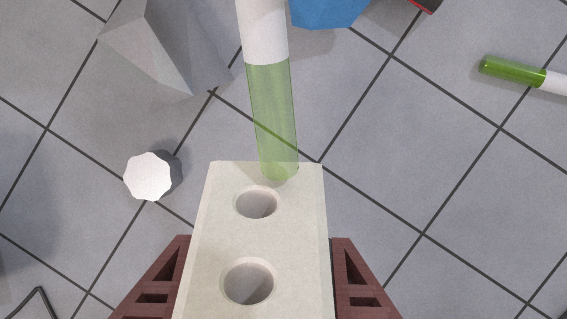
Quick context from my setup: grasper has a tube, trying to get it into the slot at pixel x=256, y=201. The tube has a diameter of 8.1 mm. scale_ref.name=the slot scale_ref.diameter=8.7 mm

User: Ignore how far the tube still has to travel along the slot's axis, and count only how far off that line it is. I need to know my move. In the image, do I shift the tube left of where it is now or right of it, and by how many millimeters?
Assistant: Left of it, 5.1 mm
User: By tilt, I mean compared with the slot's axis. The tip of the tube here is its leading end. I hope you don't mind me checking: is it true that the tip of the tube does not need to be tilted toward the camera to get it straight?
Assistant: Yes
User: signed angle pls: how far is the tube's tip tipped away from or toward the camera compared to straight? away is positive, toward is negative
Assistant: -7°
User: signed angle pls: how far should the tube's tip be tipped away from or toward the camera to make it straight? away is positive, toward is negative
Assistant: +7°
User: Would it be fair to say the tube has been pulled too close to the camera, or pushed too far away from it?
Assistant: pushed
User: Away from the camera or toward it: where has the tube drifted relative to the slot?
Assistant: Away from it
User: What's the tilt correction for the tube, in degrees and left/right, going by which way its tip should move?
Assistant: 6° left
